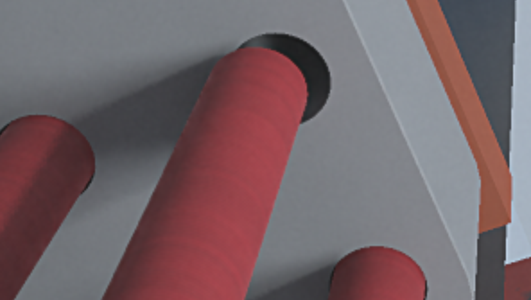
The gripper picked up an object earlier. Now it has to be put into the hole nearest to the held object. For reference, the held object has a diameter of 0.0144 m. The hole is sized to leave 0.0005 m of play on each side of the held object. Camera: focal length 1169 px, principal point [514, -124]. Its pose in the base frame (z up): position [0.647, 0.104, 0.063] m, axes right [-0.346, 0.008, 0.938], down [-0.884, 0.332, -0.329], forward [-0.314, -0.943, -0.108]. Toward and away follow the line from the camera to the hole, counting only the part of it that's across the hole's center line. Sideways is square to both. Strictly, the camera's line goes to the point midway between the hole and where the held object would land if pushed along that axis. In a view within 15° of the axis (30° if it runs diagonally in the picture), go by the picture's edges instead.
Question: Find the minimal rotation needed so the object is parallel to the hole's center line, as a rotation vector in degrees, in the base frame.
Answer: [1, 0, -2]

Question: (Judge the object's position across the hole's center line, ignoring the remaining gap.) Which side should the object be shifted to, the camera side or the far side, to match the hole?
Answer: The camera side, 2 mm.

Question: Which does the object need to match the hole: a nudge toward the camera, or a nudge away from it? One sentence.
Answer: It needs a nudge toward the camera.

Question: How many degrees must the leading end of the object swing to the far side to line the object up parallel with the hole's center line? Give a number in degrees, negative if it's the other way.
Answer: 2.2

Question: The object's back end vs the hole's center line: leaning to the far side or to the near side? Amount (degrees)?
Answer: 2.2° to the far side

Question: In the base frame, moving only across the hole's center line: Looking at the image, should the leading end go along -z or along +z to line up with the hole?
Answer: +z

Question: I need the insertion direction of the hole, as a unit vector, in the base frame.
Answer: [-0.03, -1.00, 0.00]

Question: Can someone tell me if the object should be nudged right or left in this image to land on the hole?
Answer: It should be nudged right.
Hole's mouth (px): [278, 80]
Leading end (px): [257, 91]
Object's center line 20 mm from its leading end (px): [225, 172]
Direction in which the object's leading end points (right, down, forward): [0.00, -0.35, 0.94]
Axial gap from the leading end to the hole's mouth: 1 mm
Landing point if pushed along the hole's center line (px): [259, 86]
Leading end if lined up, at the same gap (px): [276, 85]
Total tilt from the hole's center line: 2.4°
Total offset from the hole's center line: 3 mm
